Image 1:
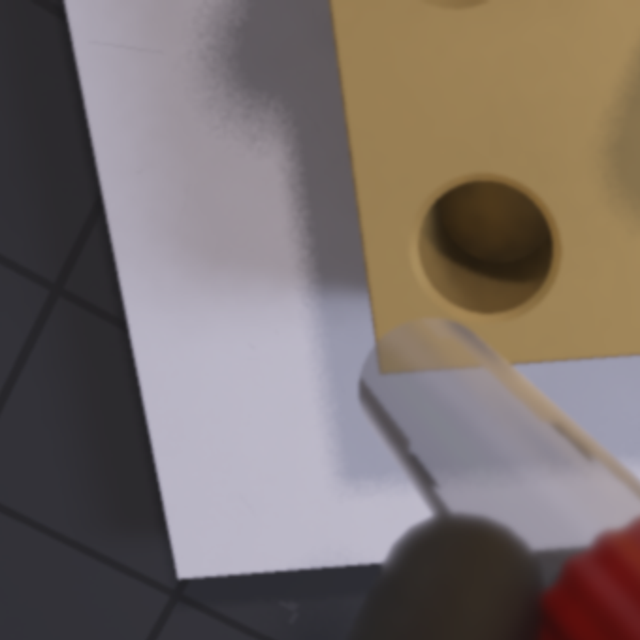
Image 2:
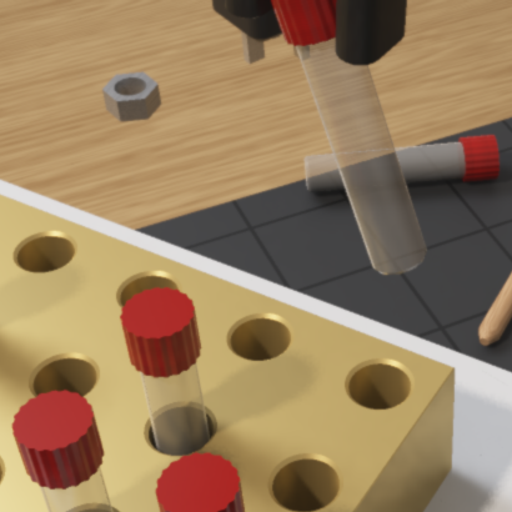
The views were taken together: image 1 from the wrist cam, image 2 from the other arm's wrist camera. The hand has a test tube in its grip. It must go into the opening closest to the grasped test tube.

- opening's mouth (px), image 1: (485, 249)
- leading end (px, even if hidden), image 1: (426, 384)
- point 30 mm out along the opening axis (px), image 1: (469, 307)
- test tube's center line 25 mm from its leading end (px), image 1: (500, 466)
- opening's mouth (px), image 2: (379, 383)
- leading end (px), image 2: (400, 260)
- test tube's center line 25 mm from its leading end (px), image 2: (370, 168)
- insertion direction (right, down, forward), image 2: [-0.01, 0.70, 0.71]
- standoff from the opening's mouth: 40.5 mm
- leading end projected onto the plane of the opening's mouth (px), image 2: (401, 377)
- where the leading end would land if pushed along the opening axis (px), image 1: (457, 290)
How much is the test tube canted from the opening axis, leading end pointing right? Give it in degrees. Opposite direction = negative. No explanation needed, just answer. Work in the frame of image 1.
-19
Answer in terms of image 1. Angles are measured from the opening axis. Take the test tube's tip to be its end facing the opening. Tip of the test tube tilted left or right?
Left
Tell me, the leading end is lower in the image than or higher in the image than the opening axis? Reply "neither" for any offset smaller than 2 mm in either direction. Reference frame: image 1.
lower
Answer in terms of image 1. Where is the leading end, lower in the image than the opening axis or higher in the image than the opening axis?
lower
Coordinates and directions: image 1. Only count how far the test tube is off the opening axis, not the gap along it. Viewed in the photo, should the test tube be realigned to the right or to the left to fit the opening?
Right
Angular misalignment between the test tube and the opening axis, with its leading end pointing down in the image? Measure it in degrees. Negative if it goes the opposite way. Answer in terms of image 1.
0
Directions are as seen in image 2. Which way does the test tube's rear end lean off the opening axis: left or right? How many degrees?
15 degrees left
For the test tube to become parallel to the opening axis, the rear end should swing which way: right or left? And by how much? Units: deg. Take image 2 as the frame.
15 degrees right
